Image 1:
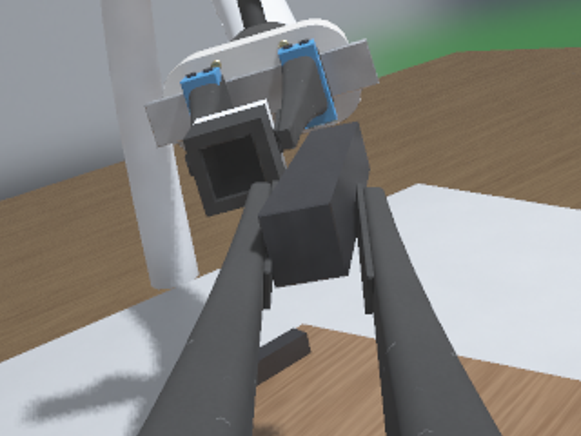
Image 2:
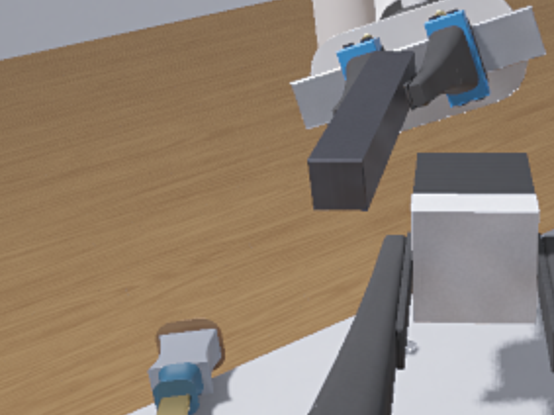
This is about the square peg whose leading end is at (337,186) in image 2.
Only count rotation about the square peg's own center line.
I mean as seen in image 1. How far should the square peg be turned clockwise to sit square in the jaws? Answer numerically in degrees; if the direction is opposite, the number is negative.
15
